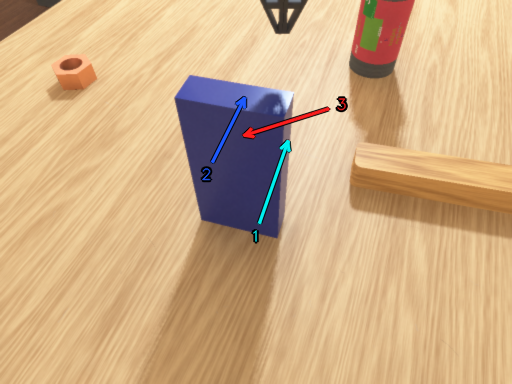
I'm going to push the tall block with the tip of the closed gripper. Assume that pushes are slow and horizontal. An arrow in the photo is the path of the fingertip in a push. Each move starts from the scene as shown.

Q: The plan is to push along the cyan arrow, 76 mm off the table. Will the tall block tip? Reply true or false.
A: true

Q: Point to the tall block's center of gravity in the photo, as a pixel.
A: [239, 167]

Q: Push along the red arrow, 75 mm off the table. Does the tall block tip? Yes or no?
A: Yes
